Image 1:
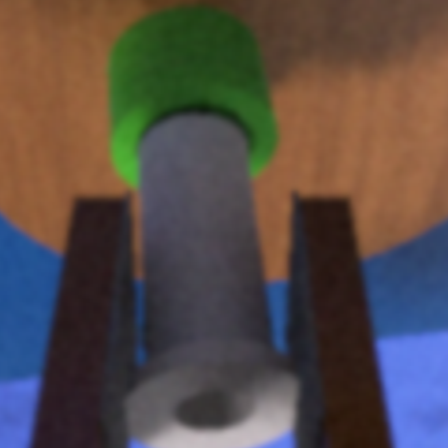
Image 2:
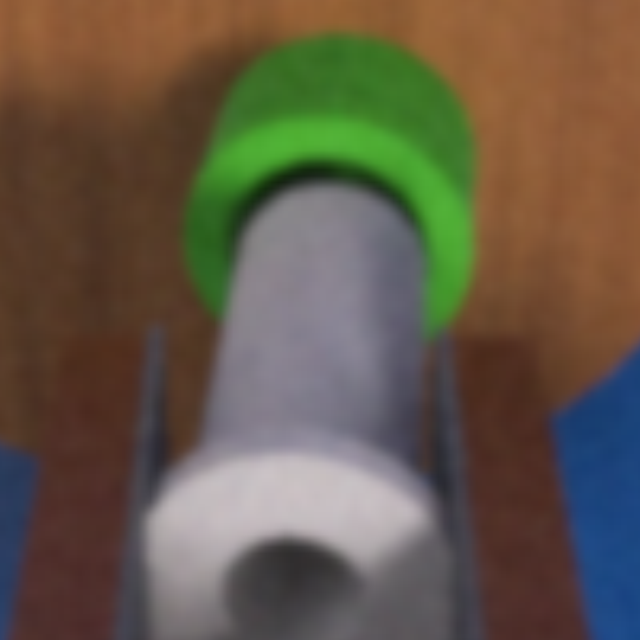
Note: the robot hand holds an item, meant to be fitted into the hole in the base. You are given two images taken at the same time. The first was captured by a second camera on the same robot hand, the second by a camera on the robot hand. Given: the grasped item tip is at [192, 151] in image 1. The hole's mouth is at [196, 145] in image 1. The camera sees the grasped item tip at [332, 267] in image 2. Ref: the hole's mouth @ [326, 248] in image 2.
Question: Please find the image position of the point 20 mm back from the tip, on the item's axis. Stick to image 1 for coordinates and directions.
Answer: [205, 304]

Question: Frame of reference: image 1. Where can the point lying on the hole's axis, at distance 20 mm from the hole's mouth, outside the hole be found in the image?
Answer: [216, 293]

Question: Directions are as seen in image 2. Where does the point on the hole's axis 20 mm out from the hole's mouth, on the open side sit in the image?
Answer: [290, 429]

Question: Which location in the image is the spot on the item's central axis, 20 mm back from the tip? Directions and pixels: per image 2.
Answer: [310, 456]

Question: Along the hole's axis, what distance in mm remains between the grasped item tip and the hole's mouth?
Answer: 1 mm

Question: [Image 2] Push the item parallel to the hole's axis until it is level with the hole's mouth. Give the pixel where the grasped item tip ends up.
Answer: [334, 256]

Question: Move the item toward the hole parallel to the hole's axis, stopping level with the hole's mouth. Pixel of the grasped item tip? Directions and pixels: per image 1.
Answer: [191, 142]

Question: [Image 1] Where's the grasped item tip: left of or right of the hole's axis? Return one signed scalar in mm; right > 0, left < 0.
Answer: -1

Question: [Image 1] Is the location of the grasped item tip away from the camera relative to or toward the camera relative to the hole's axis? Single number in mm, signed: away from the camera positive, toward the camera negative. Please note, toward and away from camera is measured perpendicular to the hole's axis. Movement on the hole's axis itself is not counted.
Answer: -1

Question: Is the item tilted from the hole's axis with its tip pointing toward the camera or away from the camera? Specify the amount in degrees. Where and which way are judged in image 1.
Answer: 0 degrees
